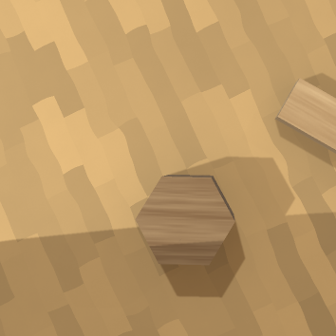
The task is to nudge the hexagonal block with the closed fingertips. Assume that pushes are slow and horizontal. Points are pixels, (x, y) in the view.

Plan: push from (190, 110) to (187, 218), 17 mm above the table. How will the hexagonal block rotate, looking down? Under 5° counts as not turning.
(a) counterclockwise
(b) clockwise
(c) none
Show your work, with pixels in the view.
In the view, it goes mostly down.
The center of mass is at (187, 216).
The push's line passes through the center of mass.
Pushing down, through the center of mass, slides it with almost no turn.
Answer: c
